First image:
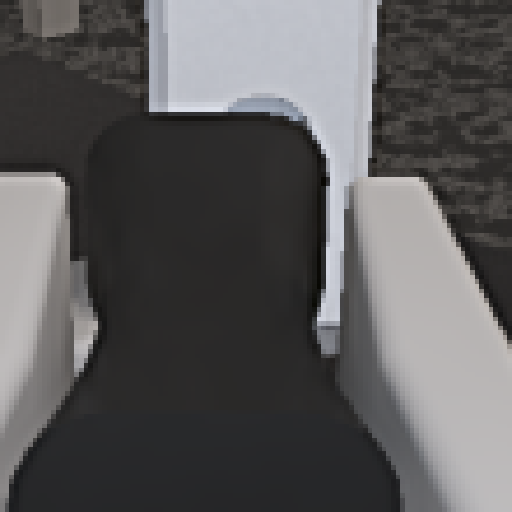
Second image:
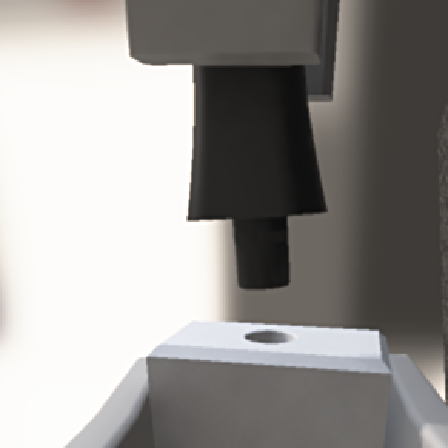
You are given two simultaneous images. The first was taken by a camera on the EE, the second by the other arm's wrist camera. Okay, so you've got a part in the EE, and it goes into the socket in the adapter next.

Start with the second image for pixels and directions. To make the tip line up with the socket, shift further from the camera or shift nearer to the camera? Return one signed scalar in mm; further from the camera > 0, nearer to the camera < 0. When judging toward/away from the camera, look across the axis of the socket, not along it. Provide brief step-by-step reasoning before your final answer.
The second image: tip at (264, 285), socket at (270, 336)
The first image: tip at (206, 185), socket at (262, 143)
Let g be the gap along the axis, d the offset away from the second image's camera, and s the offset to the right in the second image
s ≈ -1.1 mm
In the second image it looks 7.7 mm out along the axis: 0.96 g + 0.27 d = 7.7
In the first image it looks -4.9 mm across the axis (right is positive): 1.0 d + 0.09 s = -4.9
Solving: g = 9.4 mm, d = -4.8 mm
So: 4.8

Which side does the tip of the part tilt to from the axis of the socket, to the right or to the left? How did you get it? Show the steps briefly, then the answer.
Tip at (264, 285)
20 mm back along its center line: (255, 139)
If it were straight, that would be at (265, 139)
The difference has a component of 10.5 px to the left
At about 7.23 px/mm, that's 10.5 / 7.23 = 1.5 mm
Its tail end leans asin(1.5 / 20) = 4° that way, so its tip points to the right
So: Right

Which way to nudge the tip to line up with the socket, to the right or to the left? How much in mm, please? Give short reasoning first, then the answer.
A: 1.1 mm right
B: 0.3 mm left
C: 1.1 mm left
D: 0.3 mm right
Tip at (264, 285), socket at (270, 336)
Gap along the axis ≈ 9.3 mm
Pushed straight in, it lands at (263, 344)
Its miss has a component of 6.4 px to the left
Scale that way ≈ 6.03 px/mm
Offset = 6.4 / 6.03 = 1.1 mm
So: A

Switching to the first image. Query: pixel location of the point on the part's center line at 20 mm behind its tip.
(206, 288)

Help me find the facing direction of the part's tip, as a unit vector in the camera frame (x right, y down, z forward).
[-0.02, -0.38, 0.92]

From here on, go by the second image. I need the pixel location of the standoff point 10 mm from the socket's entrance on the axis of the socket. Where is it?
(271, 276)

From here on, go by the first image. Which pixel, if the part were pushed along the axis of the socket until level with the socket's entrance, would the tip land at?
(207, 140)
